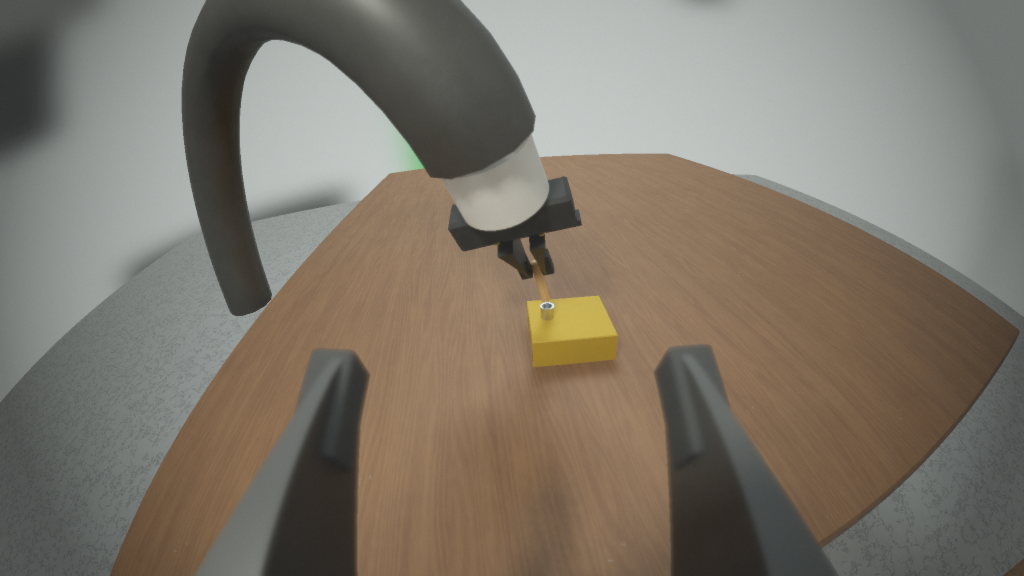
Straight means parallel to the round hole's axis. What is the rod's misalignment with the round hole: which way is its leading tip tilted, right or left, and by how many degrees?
Right, 12.6 degrees
